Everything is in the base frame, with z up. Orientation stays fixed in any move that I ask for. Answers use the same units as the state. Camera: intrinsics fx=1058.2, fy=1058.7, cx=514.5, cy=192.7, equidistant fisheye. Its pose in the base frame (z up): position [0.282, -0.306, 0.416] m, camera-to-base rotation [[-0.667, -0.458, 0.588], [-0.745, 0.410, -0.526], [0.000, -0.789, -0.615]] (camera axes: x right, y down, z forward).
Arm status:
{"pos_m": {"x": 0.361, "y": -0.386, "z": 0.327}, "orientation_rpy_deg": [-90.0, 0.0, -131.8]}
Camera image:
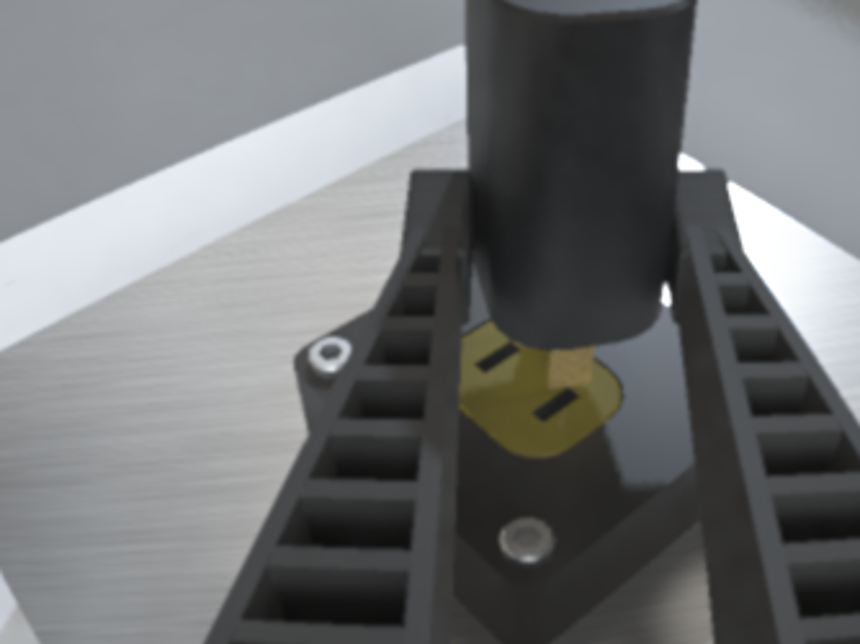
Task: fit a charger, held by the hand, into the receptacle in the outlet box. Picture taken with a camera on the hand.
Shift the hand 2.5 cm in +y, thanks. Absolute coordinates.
{"x": 0.361, "y": -0.361, "z": 0.327}

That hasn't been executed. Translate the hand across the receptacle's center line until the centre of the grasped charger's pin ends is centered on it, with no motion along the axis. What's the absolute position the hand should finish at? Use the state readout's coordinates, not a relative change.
{"x": 0.361, "y": -0.379, "z": 0.327}
